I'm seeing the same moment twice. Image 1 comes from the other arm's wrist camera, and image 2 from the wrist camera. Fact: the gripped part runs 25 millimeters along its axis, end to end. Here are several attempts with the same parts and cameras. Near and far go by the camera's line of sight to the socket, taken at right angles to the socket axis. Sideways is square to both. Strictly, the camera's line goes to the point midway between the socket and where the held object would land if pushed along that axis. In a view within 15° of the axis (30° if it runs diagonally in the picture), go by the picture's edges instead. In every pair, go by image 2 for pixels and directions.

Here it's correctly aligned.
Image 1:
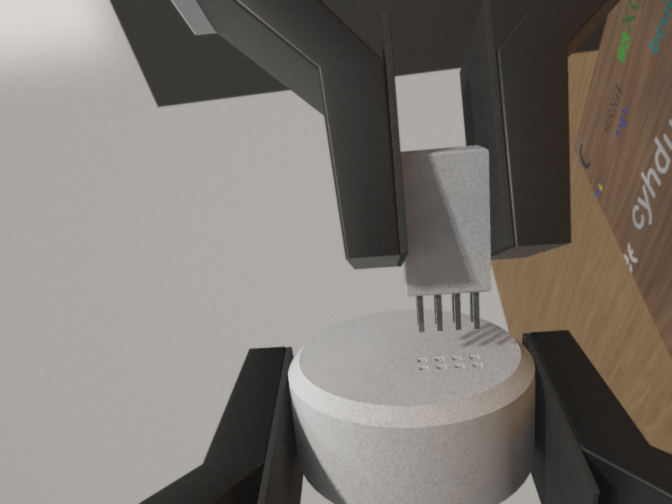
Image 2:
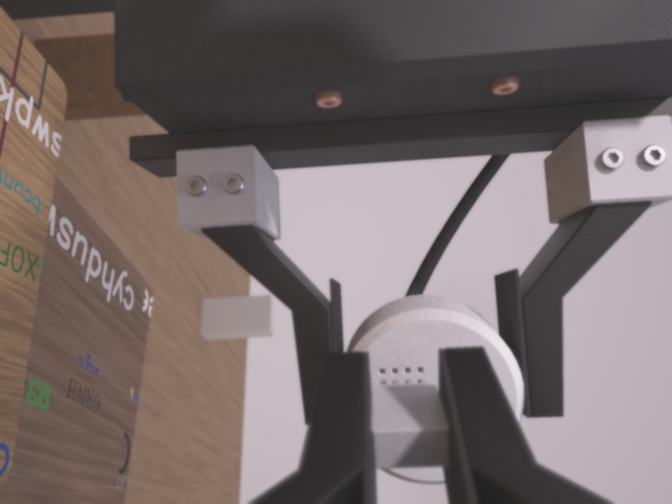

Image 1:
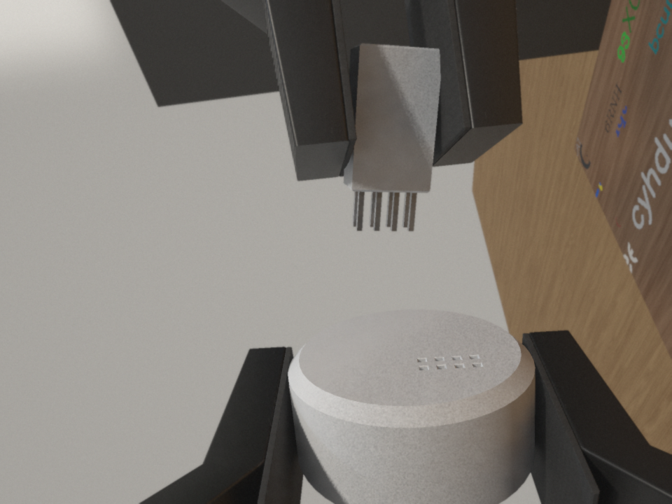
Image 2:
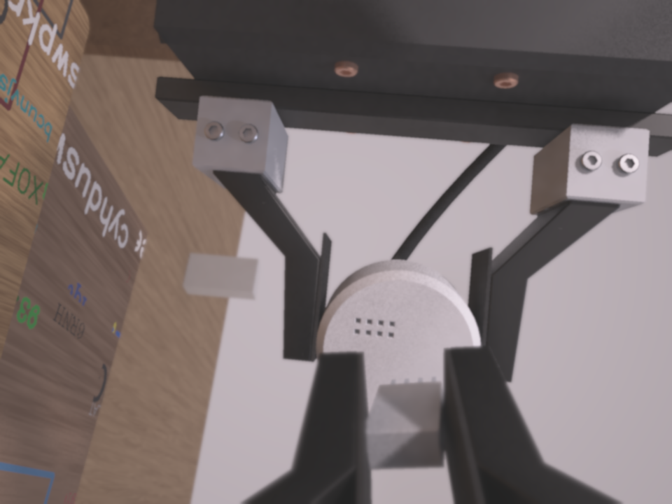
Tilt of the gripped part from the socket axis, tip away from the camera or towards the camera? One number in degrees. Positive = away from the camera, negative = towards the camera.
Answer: 1

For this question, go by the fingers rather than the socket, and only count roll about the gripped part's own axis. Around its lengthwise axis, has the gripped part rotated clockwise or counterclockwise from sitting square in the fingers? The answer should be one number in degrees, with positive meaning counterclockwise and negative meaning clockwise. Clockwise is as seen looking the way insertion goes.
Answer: 5

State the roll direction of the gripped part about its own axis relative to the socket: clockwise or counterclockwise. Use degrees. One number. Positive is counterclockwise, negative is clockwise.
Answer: 13

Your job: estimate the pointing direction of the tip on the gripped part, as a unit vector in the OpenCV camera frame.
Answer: [0.21, -0.14, 0.97]

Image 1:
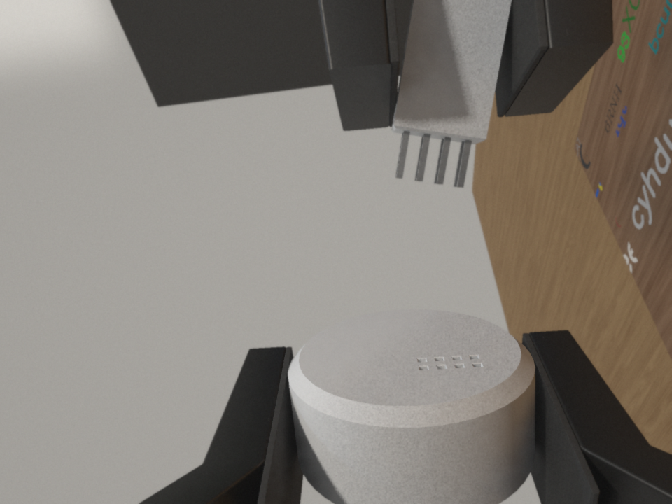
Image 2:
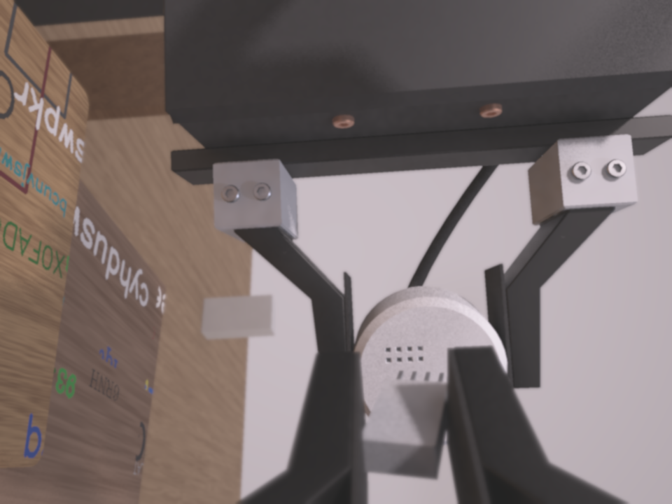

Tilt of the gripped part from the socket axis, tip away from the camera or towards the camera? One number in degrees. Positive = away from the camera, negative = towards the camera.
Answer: -6

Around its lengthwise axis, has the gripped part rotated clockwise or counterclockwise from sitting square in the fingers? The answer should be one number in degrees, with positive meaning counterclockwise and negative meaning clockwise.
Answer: 1

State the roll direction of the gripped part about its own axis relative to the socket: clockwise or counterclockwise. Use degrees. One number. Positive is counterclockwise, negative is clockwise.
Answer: 0

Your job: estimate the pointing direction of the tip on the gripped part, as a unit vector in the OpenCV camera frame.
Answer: [0.29, -0.26, 0.92]

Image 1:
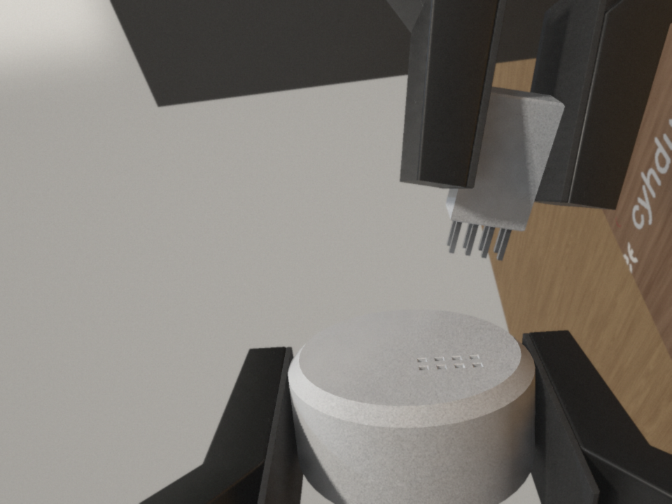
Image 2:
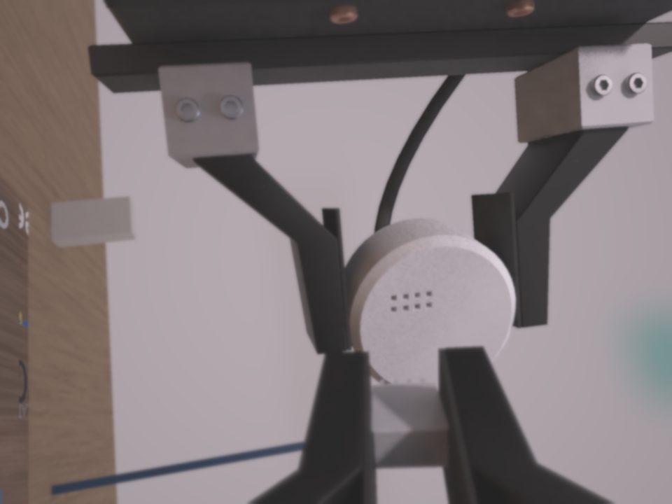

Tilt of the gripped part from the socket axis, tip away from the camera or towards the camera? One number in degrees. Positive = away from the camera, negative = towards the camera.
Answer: 17

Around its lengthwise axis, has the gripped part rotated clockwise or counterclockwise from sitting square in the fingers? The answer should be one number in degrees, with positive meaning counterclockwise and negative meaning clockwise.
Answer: 0

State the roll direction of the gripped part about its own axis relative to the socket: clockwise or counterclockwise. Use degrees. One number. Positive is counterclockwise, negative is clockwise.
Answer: 0

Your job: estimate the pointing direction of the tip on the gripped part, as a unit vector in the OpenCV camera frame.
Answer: [0.07, -0.12, 0.99]

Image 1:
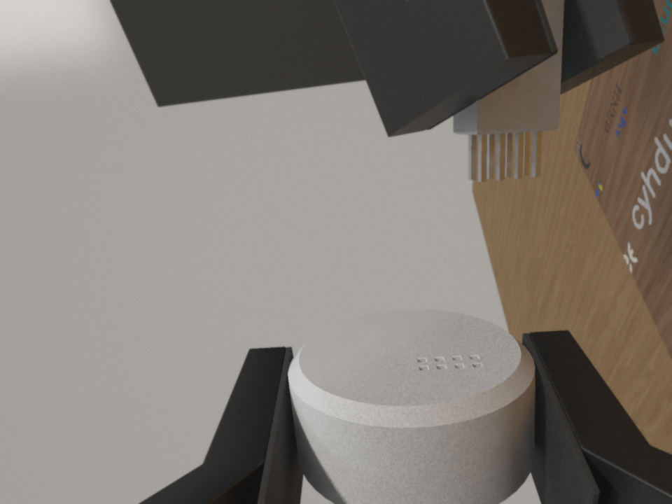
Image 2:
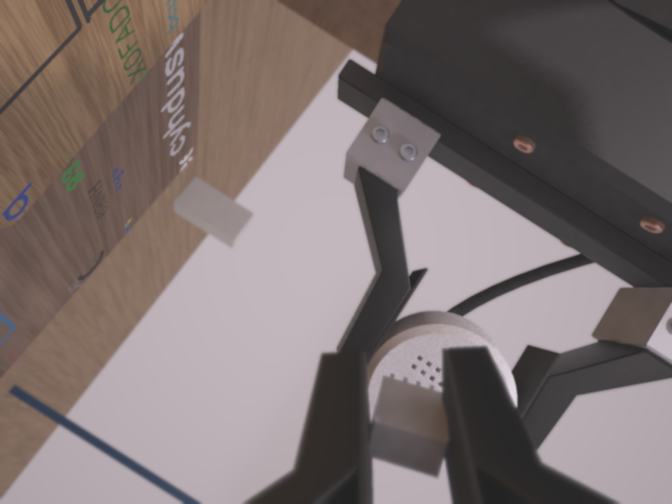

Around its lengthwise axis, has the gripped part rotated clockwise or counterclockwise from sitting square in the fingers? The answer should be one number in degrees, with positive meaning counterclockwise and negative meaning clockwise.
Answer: -18

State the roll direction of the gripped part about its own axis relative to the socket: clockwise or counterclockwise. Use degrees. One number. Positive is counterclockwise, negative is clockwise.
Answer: 18

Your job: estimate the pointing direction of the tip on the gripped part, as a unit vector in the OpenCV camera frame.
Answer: [0.16, -0.12, 0.98]

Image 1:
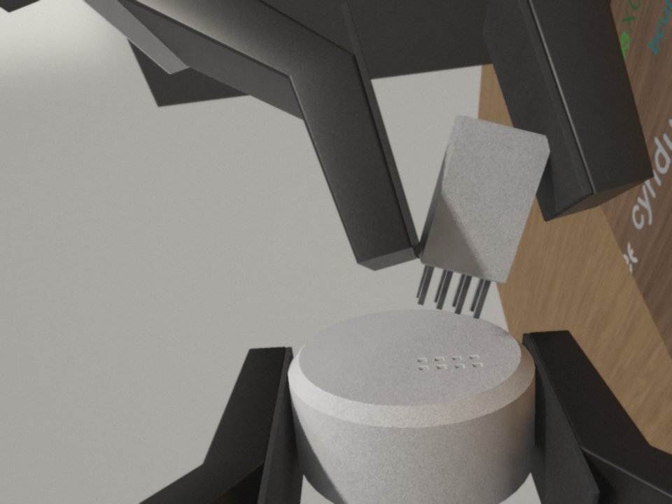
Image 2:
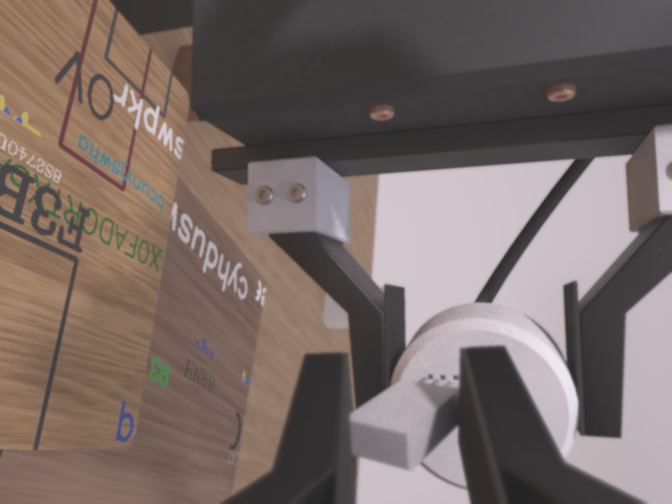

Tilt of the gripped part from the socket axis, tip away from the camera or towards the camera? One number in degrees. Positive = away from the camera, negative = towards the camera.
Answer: -6

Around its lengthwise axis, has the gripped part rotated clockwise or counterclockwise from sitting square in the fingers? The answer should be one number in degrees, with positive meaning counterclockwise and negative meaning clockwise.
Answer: 0

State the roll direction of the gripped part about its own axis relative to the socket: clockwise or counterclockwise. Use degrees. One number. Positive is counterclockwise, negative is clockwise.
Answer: 0

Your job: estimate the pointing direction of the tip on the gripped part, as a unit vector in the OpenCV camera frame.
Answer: [0.58, -0.14, 0.81]
